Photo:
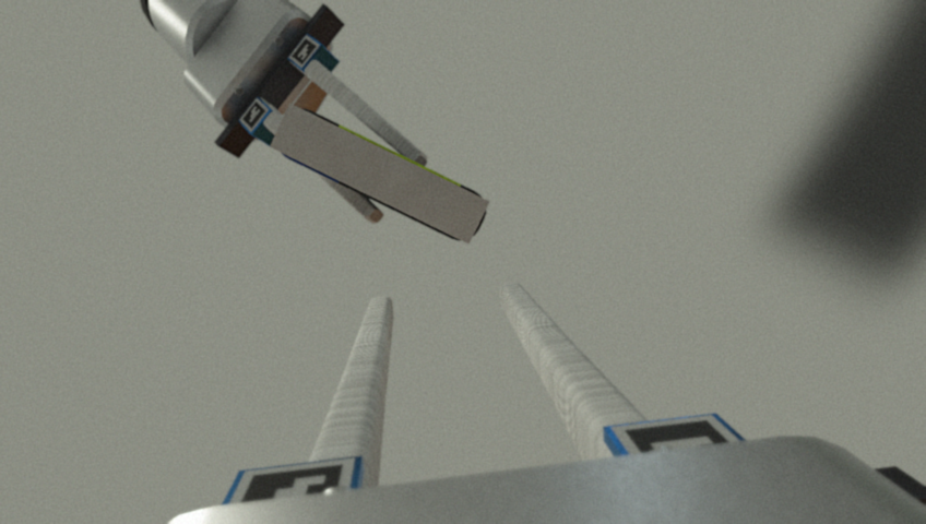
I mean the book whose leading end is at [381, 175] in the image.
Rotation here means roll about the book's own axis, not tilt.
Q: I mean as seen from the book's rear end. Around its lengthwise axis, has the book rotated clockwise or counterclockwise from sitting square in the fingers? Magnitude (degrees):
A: 14 deg clockwise
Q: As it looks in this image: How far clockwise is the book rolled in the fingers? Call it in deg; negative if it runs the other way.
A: -14
